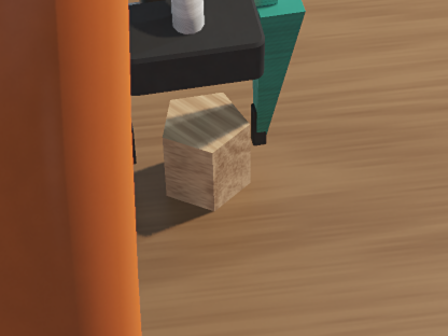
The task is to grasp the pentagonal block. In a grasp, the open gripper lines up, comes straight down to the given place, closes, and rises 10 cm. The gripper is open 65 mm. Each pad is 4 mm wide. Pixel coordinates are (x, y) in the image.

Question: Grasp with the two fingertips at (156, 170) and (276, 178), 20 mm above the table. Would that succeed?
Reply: Yes.
